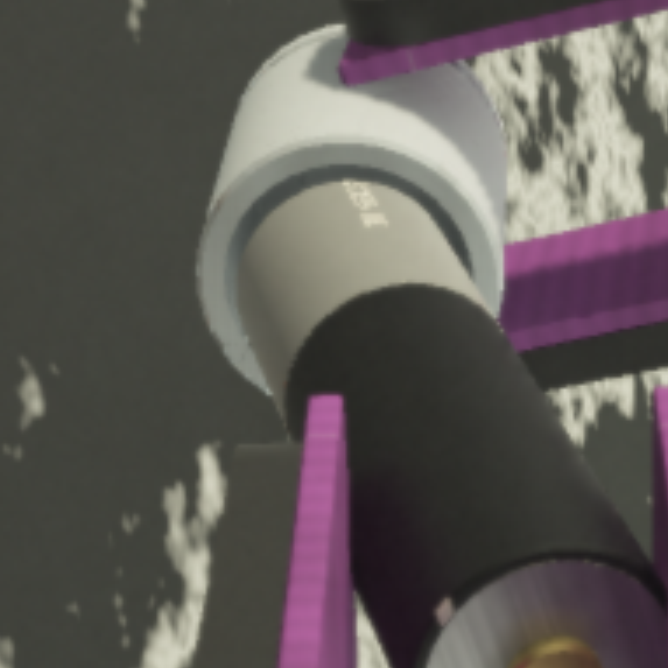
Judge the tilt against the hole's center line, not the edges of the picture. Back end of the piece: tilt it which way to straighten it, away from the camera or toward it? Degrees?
Away from the camera, 4°
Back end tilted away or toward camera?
toward
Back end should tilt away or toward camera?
away
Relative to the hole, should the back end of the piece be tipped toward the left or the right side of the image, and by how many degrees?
Toward the left side, 15 degrees
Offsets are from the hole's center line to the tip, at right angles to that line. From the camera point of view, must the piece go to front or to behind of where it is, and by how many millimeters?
To behind, 3.2 mm
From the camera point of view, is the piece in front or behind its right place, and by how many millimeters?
In front, 3.2 mm
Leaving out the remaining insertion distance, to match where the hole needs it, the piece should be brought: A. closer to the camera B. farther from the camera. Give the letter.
B
